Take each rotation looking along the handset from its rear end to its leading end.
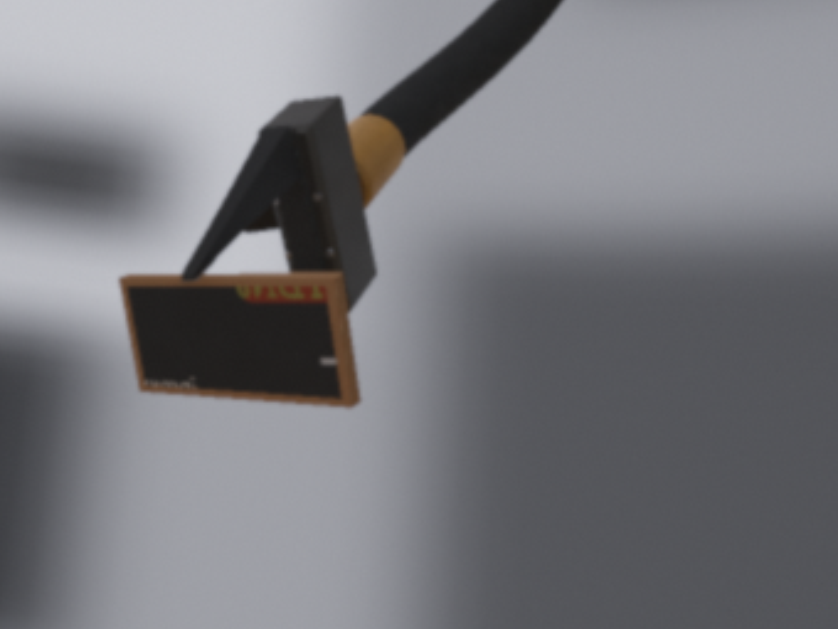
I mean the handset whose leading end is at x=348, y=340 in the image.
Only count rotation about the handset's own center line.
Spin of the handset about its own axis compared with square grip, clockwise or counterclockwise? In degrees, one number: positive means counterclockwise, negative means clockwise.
11

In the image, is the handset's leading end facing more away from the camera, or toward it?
Toward
